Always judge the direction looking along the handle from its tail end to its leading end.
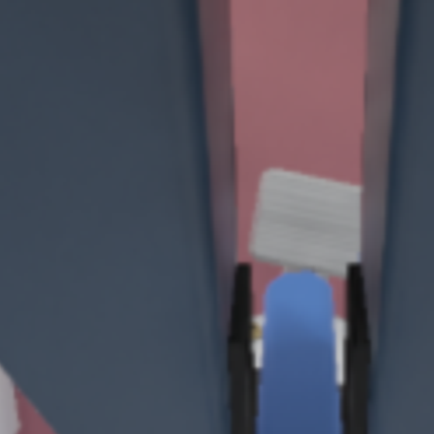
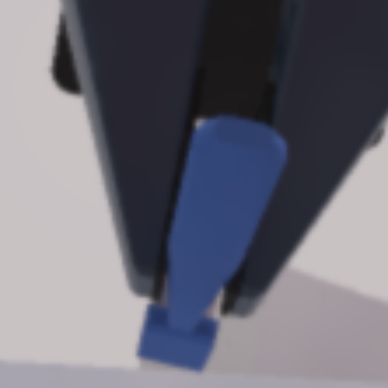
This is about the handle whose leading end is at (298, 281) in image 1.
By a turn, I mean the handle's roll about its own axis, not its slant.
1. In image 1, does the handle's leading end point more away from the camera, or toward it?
away
